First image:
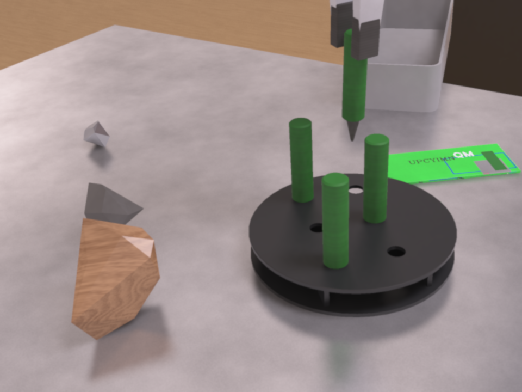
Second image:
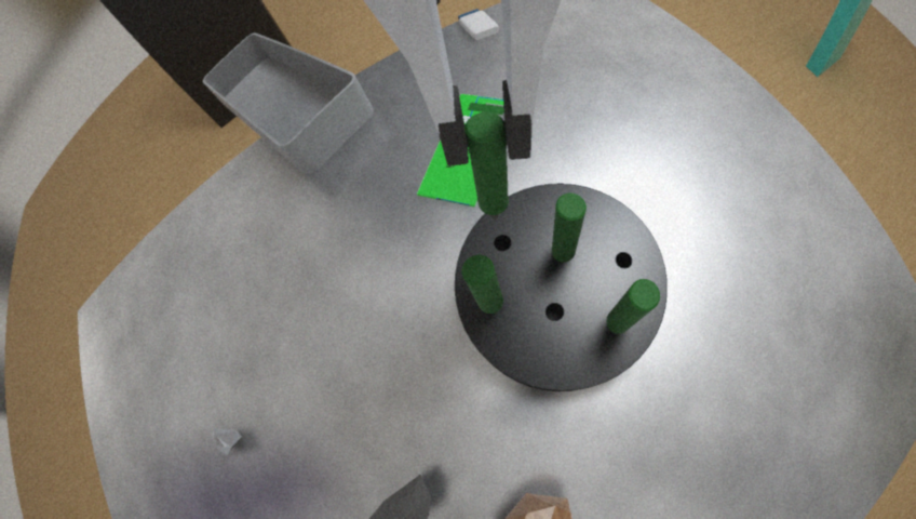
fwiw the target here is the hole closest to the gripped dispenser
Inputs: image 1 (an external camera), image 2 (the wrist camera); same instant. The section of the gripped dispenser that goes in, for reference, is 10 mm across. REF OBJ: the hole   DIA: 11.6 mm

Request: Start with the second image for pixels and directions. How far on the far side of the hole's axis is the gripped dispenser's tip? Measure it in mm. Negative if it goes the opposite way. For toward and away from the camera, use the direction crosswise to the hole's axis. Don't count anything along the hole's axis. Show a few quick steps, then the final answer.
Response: The second image: tip at [494, 219], hole at [502, 242]
The first image: tip at [352, 140], hole at [355, 189]
Let g be the gap along the axis, d the offset away from the second image's camera, and s the offset to the right in the second image
s ≈ -1.5 mm
In the second image it looks 13.6 mm out along the axis: 0.4 g + 0.92 d + 0.01 s = 13.6
In the first image it looks 33.5 mm out along the axis: 0.86 g + 0.33 d - 0.4 s = 33.5
Solving: g = 39.1 mm, d = -2.2 mm
Answer: -2.2

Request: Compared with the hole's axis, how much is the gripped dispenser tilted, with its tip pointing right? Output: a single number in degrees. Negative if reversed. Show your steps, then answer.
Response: Tip at [494, 219]
50 mm back along its center line: [489, 166]
If it were straight, that would be at [483, 167]
The difference has a component of 6.2 px right
At about 2.31 px/mm, that's 6.2 / 2.31 = 2.7 mm
Its top leans asin(2.7 / 50) = 3° that way, so its tip points left
Answer: -3

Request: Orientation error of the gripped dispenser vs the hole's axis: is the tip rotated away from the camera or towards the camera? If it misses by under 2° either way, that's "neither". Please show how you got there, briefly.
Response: If it were straight, the gripped dispenser would be seen about 27° from end-on
It's seen about 27° from end-on
Its top leans 27 - 27 = 0°
Answer: neither

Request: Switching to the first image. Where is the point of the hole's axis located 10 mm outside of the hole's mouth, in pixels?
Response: [355, 177]

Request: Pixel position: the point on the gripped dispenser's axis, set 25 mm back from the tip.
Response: [353, 108]

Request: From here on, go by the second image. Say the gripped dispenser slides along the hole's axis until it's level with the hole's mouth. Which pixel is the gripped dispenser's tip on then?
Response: [500, 246]

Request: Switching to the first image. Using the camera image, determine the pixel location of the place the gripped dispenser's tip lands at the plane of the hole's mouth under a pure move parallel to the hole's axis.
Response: [351, 189]

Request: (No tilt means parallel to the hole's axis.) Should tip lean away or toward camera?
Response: toward

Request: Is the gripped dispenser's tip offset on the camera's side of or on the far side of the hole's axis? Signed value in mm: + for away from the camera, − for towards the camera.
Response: -0.3

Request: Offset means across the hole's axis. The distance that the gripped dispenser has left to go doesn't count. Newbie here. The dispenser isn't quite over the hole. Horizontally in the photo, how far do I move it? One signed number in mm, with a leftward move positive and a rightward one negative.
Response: -2.8 mm

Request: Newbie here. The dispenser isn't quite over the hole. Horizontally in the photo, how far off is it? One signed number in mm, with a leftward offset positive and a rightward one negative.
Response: +2.8 mm
